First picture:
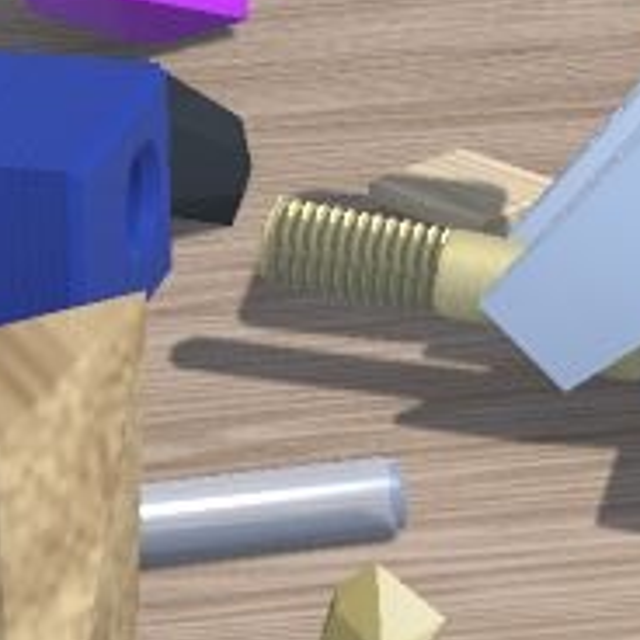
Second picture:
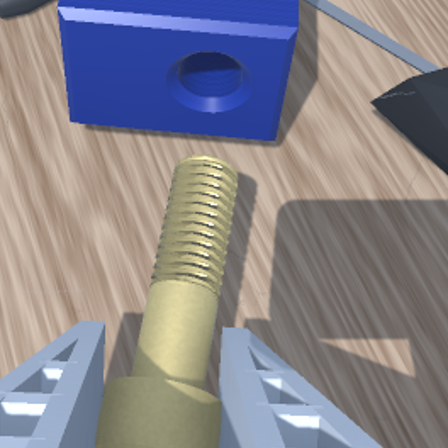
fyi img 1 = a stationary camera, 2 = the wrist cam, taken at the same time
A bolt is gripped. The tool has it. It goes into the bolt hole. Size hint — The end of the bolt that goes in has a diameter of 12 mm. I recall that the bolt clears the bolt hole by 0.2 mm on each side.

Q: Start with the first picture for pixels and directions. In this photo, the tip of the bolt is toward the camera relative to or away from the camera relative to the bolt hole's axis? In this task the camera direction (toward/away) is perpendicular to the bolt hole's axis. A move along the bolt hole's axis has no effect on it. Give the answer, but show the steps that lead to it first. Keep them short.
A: The first picture: tip at [272, 238], bolt hole at [143, 199]
The second picture: tip at [206, 172], bolt hole at [209, 83]
Let g be the gap along the axis, d the offset away from the first picture's camera, and s the offset downward in the first picture
s ≈ 3.8 mm
In the first picture it looks 17.6 mm out along the axis: 0.96 g + 0.27 d = 17.6
In the second picture it looks 1.0 mm across the axis (right is positive): 0.93 d - 0.37 s = 1.0
Solving: g = 17.6 mm, d = 2.6 mm
=> Away
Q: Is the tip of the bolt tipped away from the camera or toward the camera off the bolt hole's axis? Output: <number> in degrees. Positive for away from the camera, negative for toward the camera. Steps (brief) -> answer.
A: If it were straight, the bolt would be seen about 76° from end-on
It's seen about 74° from end-on
Its rear end leans 76 - 74 = 2° toward the camera, so its tip points away from the camera
=> +2
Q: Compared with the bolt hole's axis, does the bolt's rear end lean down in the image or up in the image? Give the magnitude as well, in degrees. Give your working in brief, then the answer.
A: Tip at [272, 238]
30 mm back along its center line: [487, 279]
If it were straight, that would be at [493, 255]
The difference has a component of 24.8 px down in the image
At about 7.63 px/mm, that's 24.8 / 7.63 = 3.3 mm
Its rear end leans asin(3.3 / 30) = 6° that way, so its tip points up in the image
=> Down, 6°
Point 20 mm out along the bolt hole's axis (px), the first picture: [288, 210]
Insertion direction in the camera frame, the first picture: [-0.96, -0.10, 0.27]
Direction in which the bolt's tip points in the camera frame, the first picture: [-0.93, -0.20, 0.29]
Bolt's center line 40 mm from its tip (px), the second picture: [166, 385]
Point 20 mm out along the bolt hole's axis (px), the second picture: [201, 167]
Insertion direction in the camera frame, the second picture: [0.10, -0.81, 0.58]
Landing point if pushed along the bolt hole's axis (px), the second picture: [213, 100]
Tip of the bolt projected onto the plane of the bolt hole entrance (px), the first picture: [146, 228]
